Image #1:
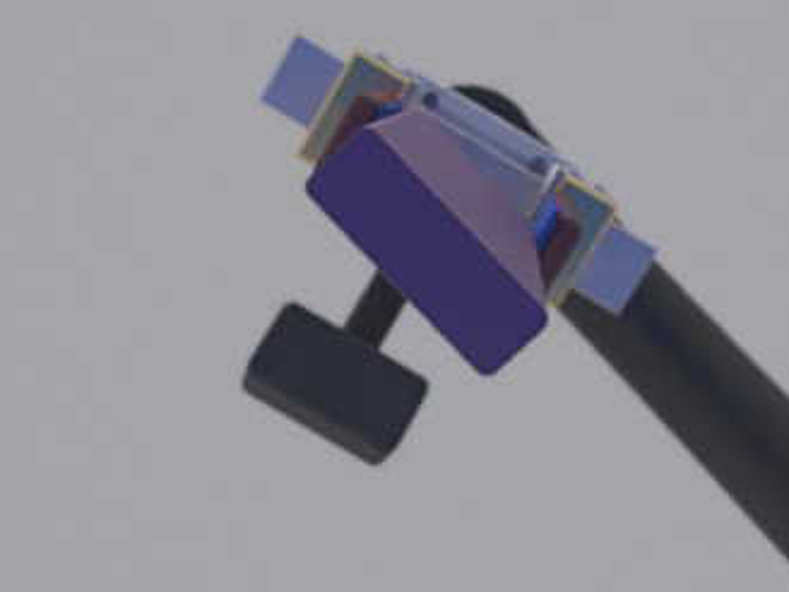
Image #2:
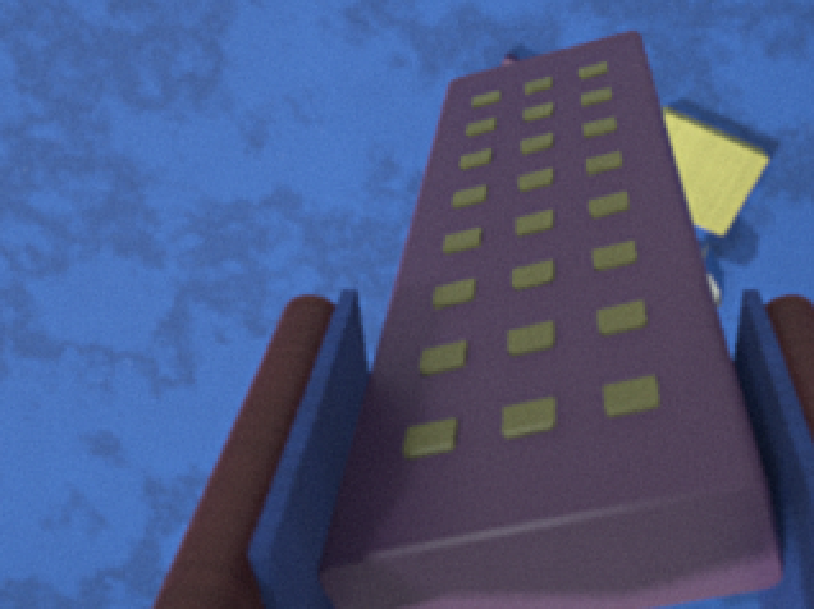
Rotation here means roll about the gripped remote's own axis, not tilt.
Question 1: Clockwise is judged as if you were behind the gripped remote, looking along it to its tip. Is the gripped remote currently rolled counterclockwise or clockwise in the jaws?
counterclockwise
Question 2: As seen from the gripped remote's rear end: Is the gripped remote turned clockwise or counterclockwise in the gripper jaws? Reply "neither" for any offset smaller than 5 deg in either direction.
counterclockwise
